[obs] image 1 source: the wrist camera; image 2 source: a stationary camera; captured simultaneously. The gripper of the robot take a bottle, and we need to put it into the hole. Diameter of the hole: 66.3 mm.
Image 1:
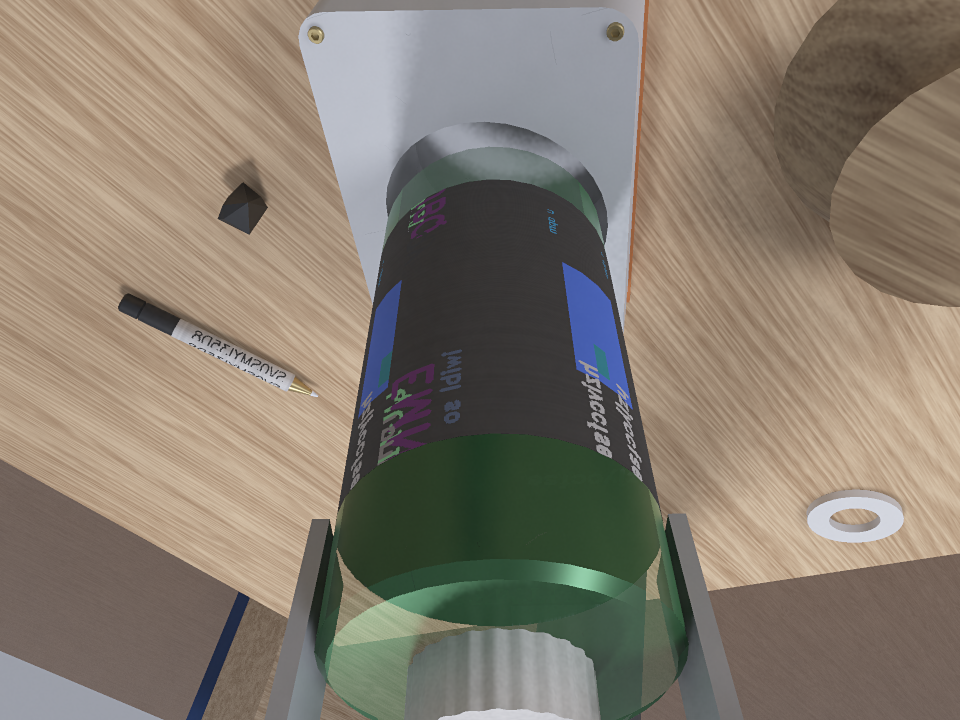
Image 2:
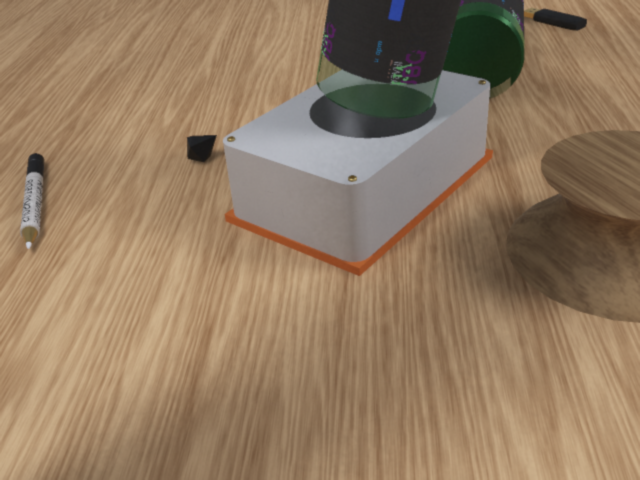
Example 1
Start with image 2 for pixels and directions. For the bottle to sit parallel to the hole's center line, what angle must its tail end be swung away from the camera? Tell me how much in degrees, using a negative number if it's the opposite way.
1.4

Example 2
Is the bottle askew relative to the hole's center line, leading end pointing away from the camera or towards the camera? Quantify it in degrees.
Away, 1.4°

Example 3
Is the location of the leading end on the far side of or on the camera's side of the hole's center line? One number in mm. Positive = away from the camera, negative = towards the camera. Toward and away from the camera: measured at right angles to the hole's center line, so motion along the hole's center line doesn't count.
-0.4

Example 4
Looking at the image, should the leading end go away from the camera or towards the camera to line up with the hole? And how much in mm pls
Away, 0.4 mm

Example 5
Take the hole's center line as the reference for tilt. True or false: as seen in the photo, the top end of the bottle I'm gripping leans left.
False
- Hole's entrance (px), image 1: (494, 221)
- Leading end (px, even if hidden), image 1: (492, 242)
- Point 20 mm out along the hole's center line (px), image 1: (482, 266)
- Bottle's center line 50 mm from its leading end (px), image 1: (495, 359)
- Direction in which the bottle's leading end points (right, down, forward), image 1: [0.00, -0.67, 0.74]
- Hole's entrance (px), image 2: (372, 109)
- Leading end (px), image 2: (374, 91)
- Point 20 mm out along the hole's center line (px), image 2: (371, 72)
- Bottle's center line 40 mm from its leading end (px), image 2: (390, 16)
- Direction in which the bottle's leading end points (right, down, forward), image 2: [-0.15, 0.79, 0.59]
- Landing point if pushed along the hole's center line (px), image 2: (374, 109)
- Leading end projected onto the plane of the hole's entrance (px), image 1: (498, 221)

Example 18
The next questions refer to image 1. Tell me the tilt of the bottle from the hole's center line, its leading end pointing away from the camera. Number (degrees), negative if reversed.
9.1

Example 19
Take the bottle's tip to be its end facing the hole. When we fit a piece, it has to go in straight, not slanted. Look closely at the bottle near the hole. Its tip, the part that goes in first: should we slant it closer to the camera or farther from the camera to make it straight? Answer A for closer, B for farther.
A
